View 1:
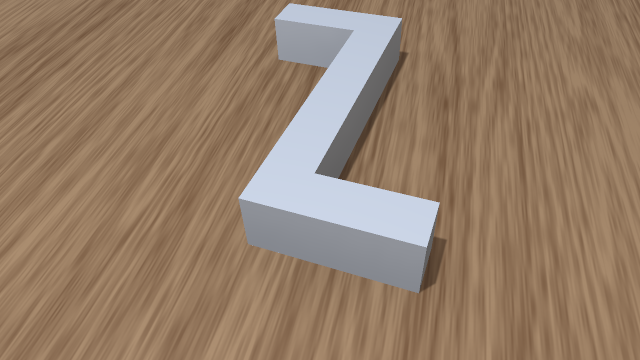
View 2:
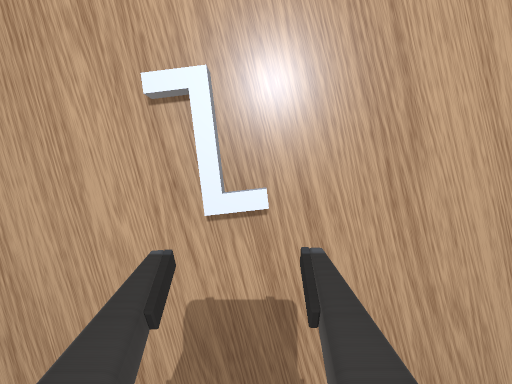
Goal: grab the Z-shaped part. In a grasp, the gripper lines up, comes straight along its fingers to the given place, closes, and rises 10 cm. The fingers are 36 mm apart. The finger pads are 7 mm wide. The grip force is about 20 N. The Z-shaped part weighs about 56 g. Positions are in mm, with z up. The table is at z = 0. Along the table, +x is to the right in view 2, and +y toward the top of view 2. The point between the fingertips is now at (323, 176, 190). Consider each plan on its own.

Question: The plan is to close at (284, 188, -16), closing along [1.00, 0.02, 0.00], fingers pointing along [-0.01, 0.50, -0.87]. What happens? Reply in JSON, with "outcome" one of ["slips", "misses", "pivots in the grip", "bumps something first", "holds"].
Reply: {"outcome": "bumps something first"}

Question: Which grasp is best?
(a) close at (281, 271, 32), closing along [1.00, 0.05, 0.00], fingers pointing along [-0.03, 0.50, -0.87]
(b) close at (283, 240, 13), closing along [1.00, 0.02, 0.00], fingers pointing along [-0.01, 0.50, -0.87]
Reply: (b)

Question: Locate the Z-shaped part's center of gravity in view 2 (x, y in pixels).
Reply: (207, 142)

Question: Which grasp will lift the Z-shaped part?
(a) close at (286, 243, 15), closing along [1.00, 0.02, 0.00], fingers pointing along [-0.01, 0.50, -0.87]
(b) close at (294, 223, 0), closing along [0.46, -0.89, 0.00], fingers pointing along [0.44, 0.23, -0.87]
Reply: (a)

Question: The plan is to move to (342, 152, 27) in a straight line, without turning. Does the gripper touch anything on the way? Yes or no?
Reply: No

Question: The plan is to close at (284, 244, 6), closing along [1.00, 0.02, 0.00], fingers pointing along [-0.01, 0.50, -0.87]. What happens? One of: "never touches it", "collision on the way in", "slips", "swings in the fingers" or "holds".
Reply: holds

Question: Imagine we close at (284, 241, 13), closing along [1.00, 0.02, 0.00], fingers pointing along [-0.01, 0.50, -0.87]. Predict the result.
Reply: It's held firmly, and lifts cleanly.
